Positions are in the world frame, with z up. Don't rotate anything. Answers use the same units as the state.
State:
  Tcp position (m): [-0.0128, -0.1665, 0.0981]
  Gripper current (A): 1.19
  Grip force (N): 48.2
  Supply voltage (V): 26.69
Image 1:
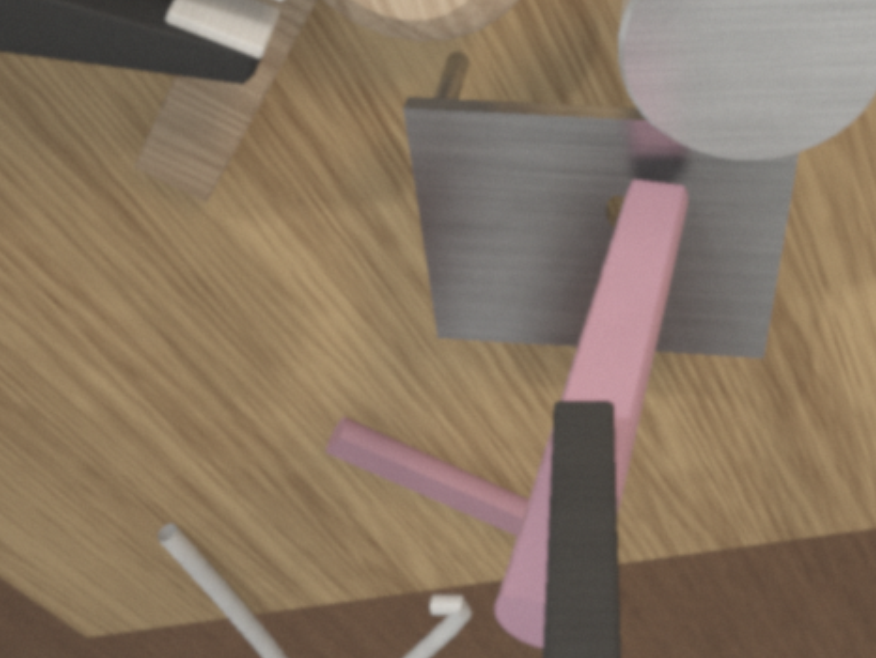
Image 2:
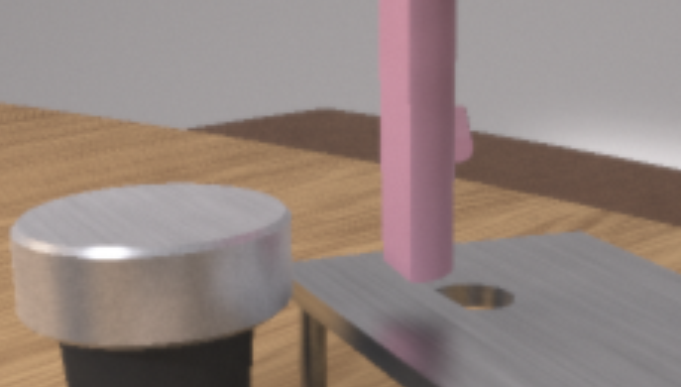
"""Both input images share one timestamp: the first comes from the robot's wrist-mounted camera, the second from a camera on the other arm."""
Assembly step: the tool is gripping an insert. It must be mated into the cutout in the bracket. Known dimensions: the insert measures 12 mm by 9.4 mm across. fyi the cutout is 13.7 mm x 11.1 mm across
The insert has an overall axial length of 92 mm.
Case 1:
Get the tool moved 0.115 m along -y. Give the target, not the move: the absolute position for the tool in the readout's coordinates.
[-0.0128, -0.2815, 0.0981]
